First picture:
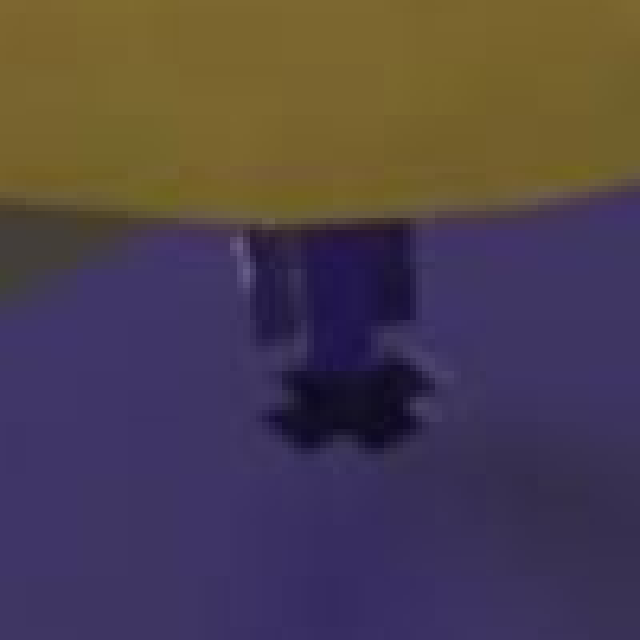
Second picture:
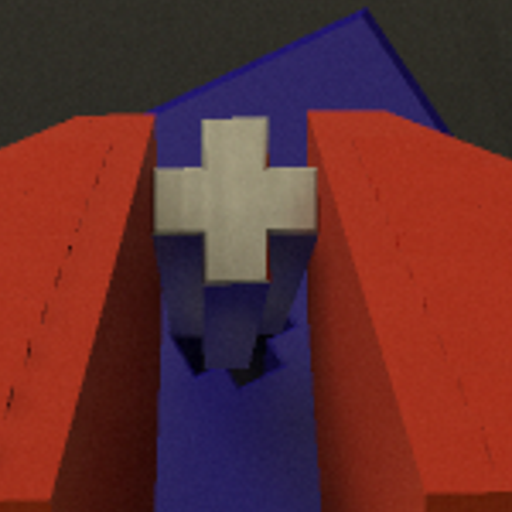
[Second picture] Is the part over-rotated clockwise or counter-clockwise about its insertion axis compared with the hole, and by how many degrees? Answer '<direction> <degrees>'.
clockwise 28
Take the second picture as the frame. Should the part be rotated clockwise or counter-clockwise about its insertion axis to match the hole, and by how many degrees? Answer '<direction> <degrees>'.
counter-clockwise 28
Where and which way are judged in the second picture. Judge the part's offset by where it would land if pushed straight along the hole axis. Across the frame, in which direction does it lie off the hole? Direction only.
left
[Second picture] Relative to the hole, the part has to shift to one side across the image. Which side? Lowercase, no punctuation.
right
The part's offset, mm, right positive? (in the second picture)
-1 mm
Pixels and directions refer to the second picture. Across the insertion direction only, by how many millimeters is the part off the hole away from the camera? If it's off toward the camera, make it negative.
-1 mm
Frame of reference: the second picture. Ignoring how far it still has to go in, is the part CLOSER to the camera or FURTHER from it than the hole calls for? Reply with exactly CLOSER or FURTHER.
CLOSER
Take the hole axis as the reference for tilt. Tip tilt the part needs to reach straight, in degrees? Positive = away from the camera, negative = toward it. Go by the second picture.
-16°
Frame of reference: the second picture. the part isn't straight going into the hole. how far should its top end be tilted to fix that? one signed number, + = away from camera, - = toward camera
+16°
